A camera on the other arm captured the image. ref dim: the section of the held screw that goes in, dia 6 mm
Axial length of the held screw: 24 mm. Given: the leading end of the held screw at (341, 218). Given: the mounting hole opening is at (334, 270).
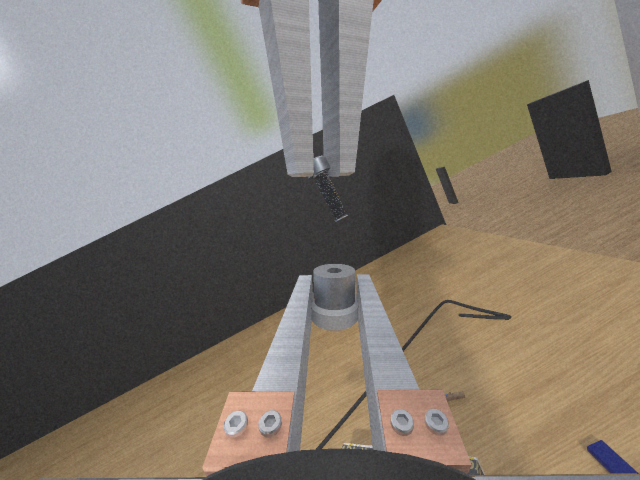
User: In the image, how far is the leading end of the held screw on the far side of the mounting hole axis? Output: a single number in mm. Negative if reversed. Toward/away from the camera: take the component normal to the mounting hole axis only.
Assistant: -10.1

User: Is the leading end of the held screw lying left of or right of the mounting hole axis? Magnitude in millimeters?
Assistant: Right, 3.2 mm

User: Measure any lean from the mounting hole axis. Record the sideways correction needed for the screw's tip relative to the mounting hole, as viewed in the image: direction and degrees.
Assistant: Left, 26°

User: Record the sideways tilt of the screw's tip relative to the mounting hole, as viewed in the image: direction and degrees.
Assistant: Right, 26°

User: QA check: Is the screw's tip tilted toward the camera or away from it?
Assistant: The tip is tilted 8° toward the camera.

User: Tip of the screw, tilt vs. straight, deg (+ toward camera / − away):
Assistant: 8°
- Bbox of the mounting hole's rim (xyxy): [326, 267, 341, 273]
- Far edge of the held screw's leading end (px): (341, 218)
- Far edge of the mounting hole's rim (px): (334, 267)
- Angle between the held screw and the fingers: 26°
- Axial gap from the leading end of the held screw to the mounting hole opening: 24.2 mm
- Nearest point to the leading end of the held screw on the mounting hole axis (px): (333, 215)
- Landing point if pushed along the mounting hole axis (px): (341, 279)
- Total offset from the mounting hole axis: 10.6 mm
